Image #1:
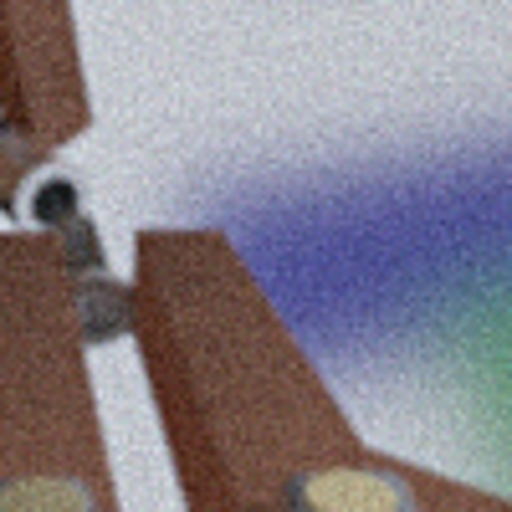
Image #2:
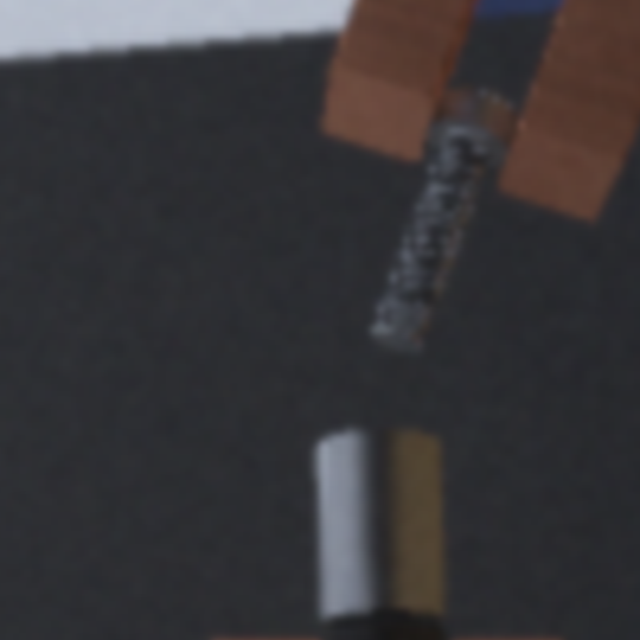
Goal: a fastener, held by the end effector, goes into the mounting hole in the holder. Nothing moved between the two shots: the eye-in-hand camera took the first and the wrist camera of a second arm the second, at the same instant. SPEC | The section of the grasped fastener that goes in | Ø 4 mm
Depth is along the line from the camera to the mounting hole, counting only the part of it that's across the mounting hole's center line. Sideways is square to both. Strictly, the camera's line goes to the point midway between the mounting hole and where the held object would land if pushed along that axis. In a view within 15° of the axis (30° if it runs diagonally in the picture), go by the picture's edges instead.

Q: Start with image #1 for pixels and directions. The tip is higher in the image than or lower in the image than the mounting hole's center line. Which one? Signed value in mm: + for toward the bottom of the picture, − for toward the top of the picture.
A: 0.8

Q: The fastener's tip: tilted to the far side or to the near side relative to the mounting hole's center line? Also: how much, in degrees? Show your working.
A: Tip at [77, 229]
10 mm back along its center line: [88, 272]
If it were straight, that would be at [127, 265]
The difference has a component of 23.4 px to the near side
At about 9.36 px/mm, that's 23.4 / 9.36 = 2.5 mm
Its back end leans asin(2.5 / 10) = 14° that way, so its tip points to the far side
=> far side, 14°

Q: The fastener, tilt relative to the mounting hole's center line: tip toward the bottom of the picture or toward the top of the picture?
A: up

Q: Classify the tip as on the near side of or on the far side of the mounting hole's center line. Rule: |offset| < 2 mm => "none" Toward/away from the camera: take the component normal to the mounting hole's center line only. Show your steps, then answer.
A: Image #1: tip at [77, 229], mounting hole at [55, 202]
Image #2: tip at [395, 340], mounting hole at [378, 447]
Let g be the gap along the axis, d the offset away from image #1's camera, and s the offset downward in image #1
s ≈ 0.8 mm
In image #1 it looks 3.2 mm out along the axis: 0.52 g + 0.85 d = 3.2
In image #2 it looks 7.5 mm out along the axis: 0.96 g - 0.16 d - 0.22 s = 7.5
Solving: g = 7.8 mm, d = -1.0 mm
=> none
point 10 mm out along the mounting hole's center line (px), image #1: [100, 235]
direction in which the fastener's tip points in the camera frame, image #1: [-0.01, -0.36, 0.93]
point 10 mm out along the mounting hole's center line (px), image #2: [375, 311]
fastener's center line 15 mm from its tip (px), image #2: [462, 156]
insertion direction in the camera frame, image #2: [0.00, 0.98, -0.20]
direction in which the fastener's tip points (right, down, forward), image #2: [-0.35, 0.91, -0.21]
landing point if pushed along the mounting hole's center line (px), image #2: [398, 447]
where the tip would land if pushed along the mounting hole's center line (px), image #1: [43, 204]
